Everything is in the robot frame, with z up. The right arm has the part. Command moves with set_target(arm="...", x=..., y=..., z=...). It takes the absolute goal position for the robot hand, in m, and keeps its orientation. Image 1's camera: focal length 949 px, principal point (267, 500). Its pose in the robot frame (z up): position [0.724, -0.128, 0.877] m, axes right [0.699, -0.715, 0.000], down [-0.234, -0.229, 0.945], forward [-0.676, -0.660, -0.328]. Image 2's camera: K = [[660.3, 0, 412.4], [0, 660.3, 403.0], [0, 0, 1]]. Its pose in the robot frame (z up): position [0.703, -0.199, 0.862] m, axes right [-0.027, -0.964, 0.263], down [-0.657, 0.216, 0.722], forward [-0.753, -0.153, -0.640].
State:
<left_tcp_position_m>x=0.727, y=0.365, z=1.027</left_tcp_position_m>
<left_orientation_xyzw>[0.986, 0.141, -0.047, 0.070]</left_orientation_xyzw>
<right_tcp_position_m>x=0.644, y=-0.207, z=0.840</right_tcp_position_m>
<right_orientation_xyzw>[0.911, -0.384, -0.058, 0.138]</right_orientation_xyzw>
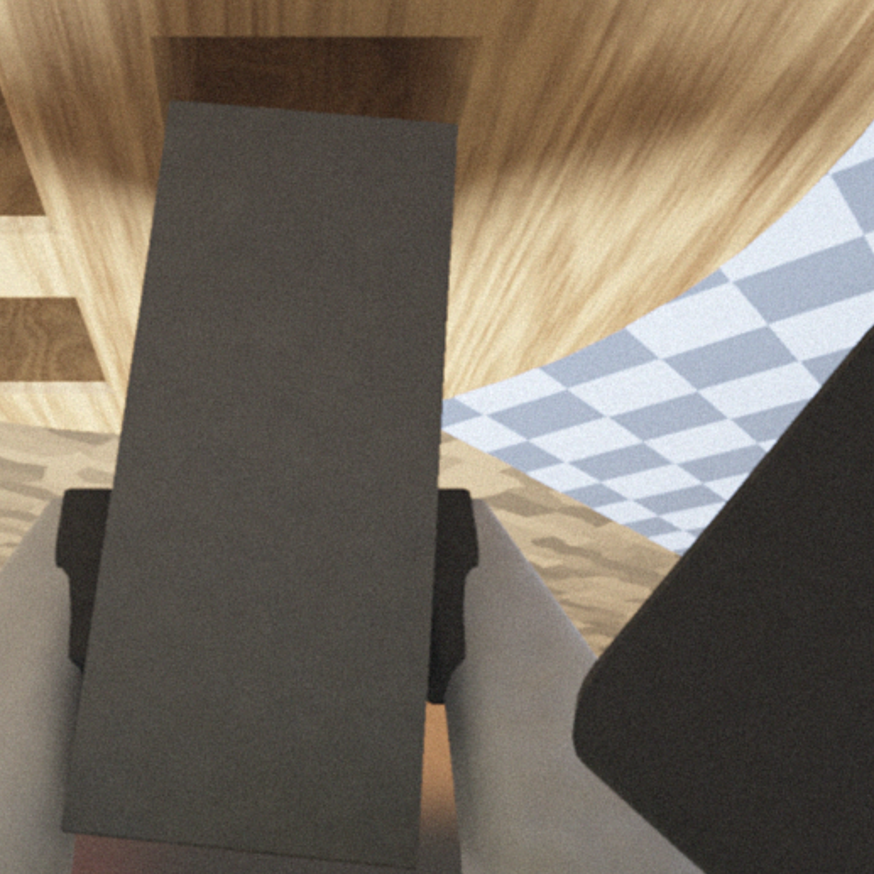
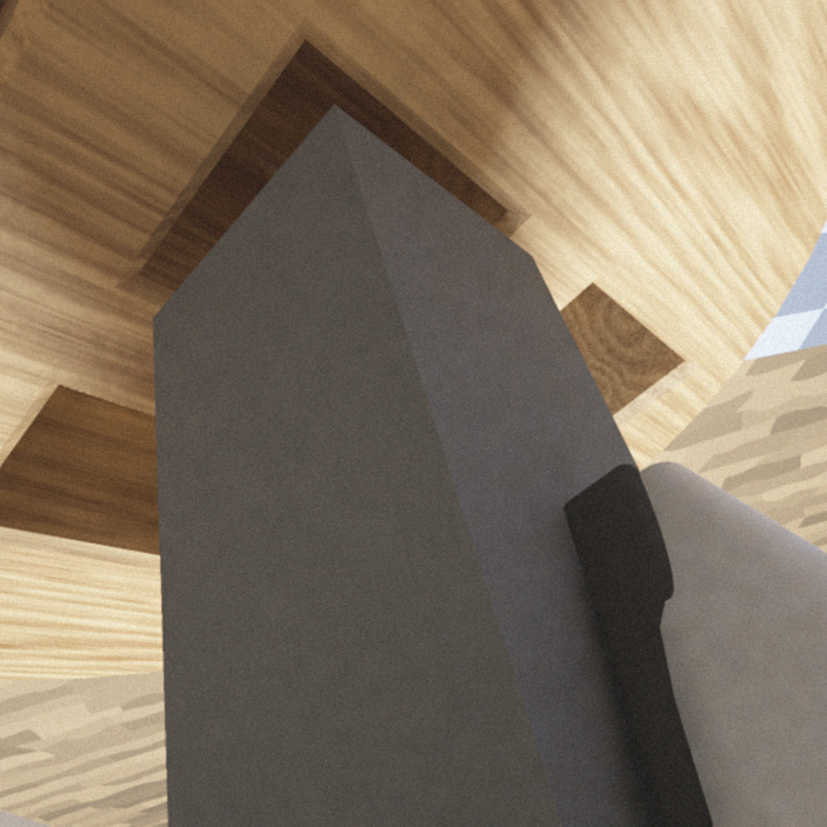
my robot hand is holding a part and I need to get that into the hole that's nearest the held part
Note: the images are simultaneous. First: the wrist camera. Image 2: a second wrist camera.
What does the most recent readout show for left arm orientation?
[0.986, 0.141, -0.047, 0.070]
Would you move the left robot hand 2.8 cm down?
set_target(arm="left", x=0.727, y=0.365, z=0.999)
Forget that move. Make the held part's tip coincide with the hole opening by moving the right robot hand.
set_target(arm="right", x=0.645, y=-0.206, z=0.834)
